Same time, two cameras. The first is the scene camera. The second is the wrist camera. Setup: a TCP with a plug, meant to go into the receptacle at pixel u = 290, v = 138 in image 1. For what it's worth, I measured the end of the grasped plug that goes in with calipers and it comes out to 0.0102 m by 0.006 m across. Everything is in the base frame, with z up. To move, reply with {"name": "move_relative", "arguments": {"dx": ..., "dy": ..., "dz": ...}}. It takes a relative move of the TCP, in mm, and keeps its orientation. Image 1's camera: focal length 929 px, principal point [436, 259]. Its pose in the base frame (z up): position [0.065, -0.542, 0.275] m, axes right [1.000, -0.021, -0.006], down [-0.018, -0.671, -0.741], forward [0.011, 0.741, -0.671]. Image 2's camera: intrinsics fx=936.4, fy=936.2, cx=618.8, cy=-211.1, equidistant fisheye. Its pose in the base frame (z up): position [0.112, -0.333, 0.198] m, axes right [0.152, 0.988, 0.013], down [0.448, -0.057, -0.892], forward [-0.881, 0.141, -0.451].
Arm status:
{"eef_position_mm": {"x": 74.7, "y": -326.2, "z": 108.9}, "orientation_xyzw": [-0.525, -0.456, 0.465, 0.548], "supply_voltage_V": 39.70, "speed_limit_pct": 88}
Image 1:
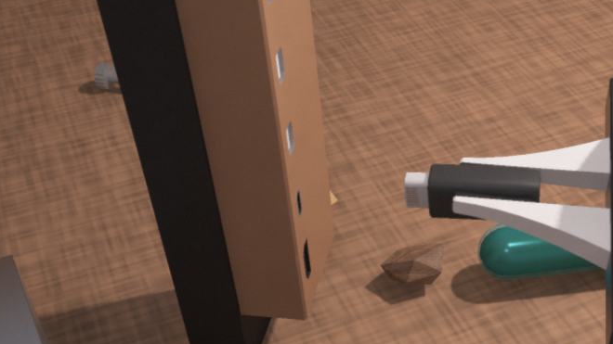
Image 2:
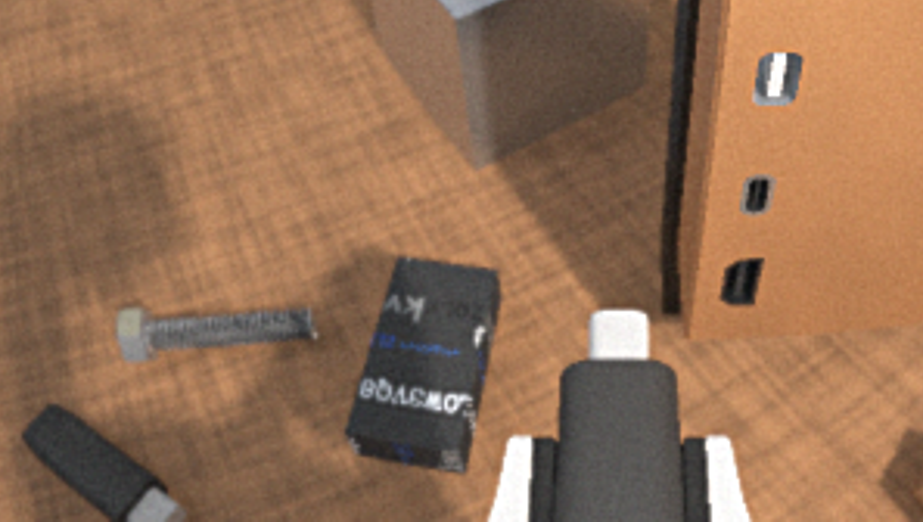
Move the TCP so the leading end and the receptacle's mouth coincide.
{"name": "move_relative", "arguments": {"dx": -37.1, "dy": 28.3, "dz": -0.4}}
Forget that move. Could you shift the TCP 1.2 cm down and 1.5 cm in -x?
{"name": "move_relative", "arguments": {"dx": -15.0, "dy": 0.0, "dz": -12.0}}
